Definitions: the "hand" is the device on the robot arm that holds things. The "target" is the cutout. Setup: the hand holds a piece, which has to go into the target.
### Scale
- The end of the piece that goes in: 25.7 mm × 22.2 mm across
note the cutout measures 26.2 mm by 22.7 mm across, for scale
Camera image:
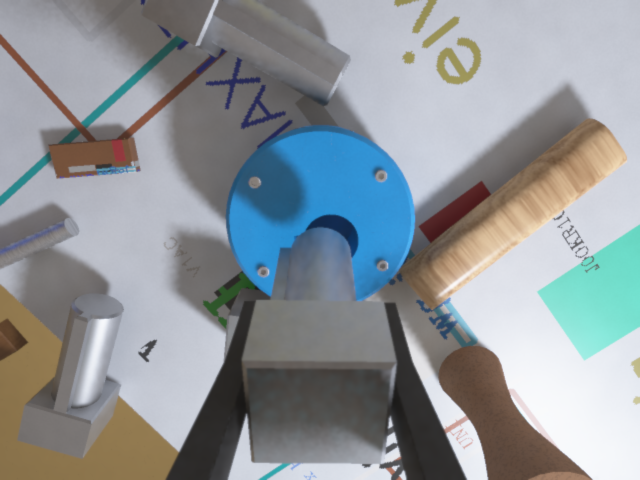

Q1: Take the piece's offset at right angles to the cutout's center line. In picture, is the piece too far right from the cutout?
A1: No
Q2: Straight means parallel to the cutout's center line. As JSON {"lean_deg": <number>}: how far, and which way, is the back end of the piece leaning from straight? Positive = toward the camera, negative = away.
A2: {"lean_deg": -11}
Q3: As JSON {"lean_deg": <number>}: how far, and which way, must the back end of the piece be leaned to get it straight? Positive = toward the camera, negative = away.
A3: {"lean_deg": 11}
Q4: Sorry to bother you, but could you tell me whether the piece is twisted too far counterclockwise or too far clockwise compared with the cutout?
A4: Clockwise
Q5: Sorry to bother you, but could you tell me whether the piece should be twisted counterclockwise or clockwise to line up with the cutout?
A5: Counterclockwise
